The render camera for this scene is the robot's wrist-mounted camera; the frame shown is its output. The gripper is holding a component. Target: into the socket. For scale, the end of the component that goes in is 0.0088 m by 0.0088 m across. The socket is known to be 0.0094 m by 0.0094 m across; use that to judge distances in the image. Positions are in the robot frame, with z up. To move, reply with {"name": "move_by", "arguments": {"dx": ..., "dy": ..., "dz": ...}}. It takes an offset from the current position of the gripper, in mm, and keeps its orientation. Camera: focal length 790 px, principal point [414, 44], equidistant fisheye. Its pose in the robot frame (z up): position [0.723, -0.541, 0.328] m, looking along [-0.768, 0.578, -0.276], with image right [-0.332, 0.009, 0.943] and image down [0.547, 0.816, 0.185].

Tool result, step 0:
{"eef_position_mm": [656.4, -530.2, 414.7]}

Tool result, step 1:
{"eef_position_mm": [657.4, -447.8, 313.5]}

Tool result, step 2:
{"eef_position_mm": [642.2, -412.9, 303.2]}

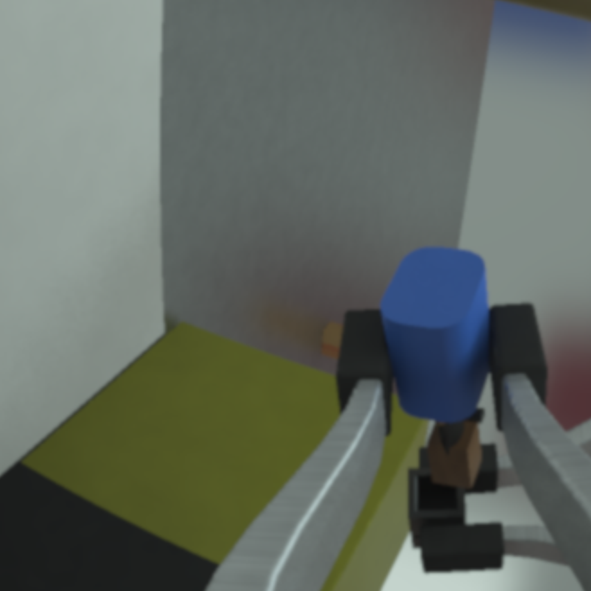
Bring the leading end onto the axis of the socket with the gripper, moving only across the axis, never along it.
{"name": "move_by", "arguments": {"dx": 0.9, "dy": 0.2, "dz": -5.0}}

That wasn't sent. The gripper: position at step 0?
[656.4, -530.2, 414.7]

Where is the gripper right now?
[642.2, -412.9, 303.2]
